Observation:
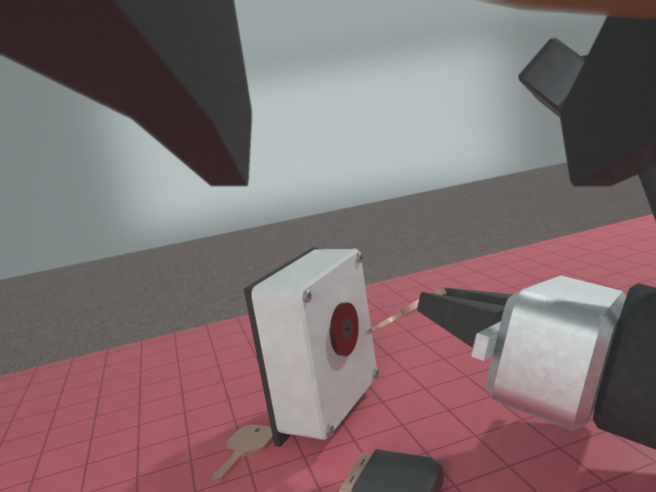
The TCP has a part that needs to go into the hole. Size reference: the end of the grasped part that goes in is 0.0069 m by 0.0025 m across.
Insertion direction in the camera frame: [-0.88, 0.02, 0.48]
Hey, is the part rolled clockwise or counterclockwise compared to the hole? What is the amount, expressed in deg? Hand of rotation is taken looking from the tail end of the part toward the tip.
Hard to tell from this view: somewhere between 30 degrees clockwise and 9 degrees counterclockwise. A closer look or another angle would help.
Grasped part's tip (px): [365, 333]
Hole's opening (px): [347, 329]
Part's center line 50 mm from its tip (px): [440, 292]
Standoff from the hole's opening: 1.31 cm
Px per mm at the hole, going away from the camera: 0.8
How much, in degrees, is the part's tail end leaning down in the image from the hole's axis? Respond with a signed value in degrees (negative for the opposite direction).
-30
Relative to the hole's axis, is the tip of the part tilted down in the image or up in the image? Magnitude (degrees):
Down, 30 degrees
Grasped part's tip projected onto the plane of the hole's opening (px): [345, 332]
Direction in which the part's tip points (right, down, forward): [-0.79, 0.50, 0.34]
